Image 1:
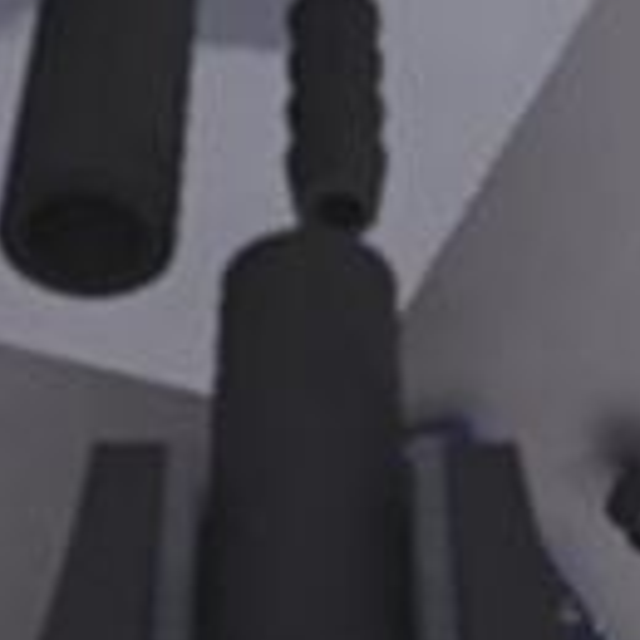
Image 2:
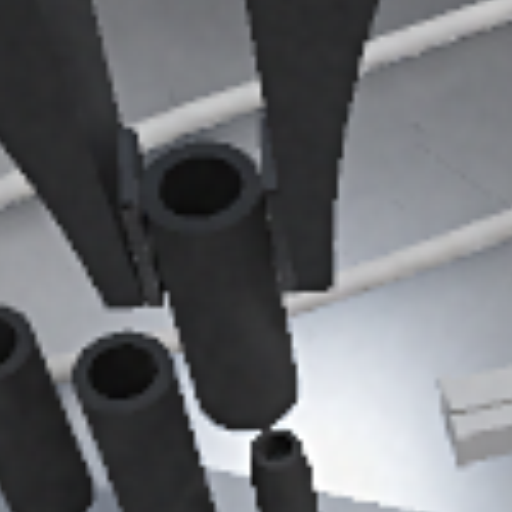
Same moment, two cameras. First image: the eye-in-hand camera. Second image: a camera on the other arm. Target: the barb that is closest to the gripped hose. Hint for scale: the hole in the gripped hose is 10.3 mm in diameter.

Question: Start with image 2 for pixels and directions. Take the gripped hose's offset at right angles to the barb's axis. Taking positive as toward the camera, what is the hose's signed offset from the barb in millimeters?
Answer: -2.2 mm
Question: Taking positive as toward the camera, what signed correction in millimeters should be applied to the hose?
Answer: +2.2 mm
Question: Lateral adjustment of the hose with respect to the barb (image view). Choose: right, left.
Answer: Right
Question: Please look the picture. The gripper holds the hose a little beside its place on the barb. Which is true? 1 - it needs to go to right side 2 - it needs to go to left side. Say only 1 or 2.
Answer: 1
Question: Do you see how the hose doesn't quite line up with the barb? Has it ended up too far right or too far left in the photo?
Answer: It's ended up too far left.
